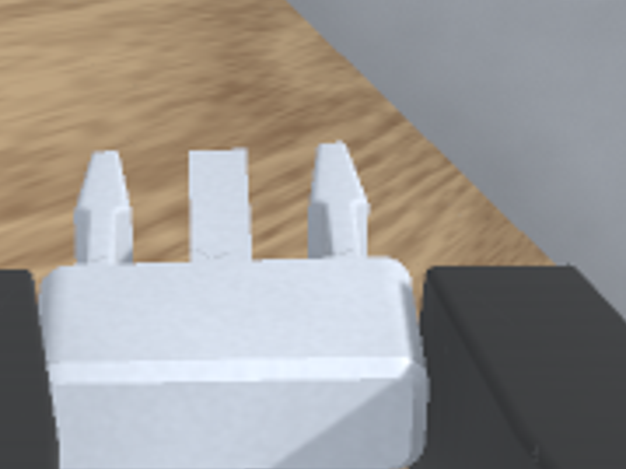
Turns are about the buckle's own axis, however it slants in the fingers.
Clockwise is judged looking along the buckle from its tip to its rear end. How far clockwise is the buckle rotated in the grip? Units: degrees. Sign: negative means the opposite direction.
5

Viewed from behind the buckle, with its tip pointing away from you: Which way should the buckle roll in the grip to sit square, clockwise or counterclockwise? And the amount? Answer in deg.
Clockwise, 5°

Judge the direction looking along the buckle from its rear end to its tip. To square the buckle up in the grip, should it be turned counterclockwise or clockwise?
Clockwise
